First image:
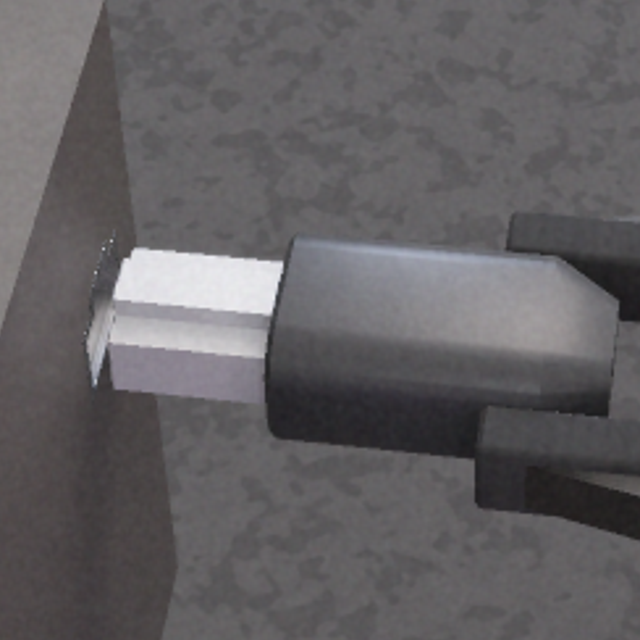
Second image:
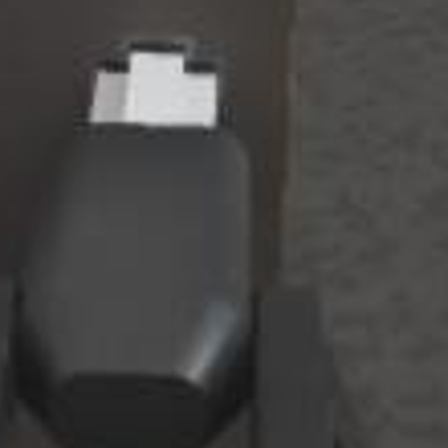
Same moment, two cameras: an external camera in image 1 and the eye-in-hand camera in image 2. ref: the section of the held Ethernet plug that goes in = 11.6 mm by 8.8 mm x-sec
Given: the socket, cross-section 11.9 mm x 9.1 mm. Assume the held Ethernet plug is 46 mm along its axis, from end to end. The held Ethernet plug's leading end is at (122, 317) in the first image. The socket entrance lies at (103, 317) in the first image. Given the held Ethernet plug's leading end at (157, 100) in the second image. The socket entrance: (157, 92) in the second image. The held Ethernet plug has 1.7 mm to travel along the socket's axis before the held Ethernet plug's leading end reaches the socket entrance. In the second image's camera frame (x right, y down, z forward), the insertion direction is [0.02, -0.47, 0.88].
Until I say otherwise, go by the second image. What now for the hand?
It's lined up and straight, so slide it straight in.
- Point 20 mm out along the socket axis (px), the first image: (316, 338)
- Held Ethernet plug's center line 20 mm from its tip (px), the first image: (335, 339)
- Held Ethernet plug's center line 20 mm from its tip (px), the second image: (146, 216)
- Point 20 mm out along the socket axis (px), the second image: (147, 206)
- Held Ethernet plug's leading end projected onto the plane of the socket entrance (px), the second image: (157, 92)
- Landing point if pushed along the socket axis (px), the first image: (103, 316)
